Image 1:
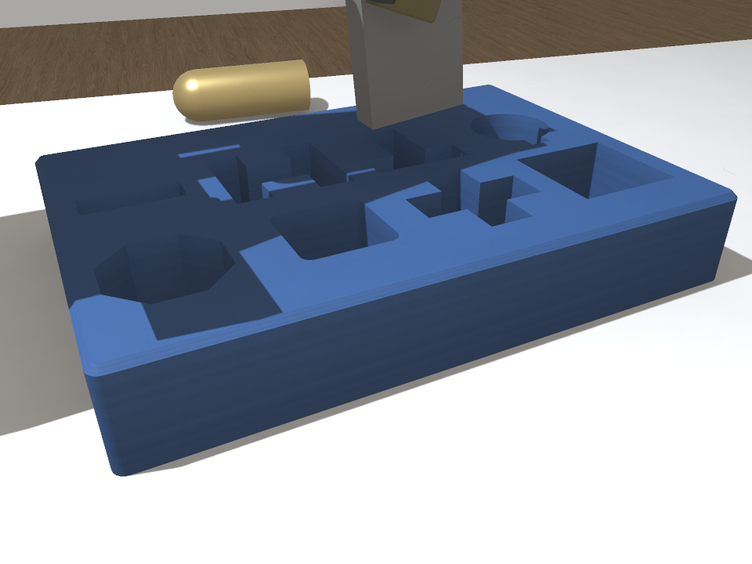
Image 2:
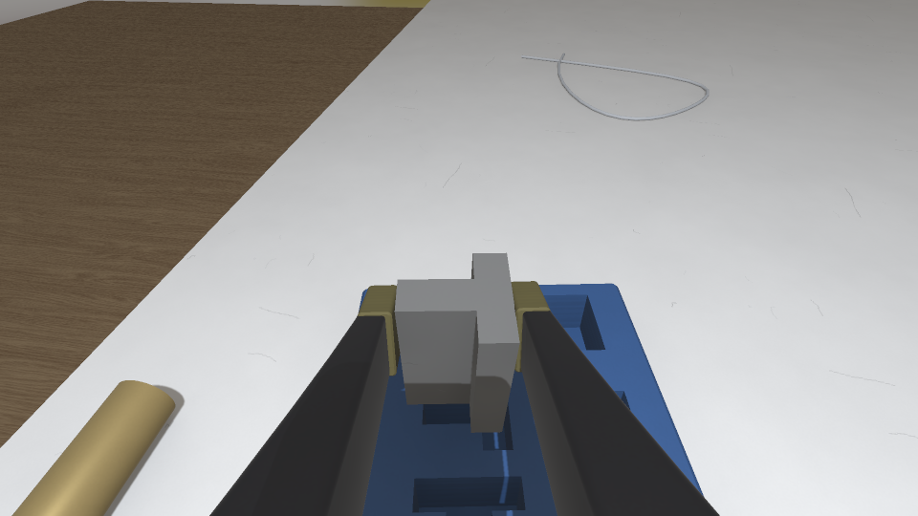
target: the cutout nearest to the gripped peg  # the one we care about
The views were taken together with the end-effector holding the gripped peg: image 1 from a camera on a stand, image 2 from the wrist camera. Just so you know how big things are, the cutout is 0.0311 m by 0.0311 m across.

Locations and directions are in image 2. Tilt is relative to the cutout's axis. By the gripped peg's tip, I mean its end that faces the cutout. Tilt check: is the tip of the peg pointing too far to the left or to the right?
left
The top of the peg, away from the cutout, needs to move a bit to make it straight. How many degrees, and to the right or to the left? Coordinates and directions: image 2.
2° to the left
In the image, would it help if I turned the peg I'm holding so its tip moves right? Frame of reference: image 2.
Yes
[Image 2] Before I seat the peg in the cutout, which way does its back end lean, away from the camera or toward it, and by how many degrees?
Toward the camera, by 6 degrees.
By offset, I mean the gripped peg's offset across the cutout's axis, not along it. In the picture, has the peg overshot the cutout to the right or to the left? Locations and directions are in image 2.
It has overshot to the left.
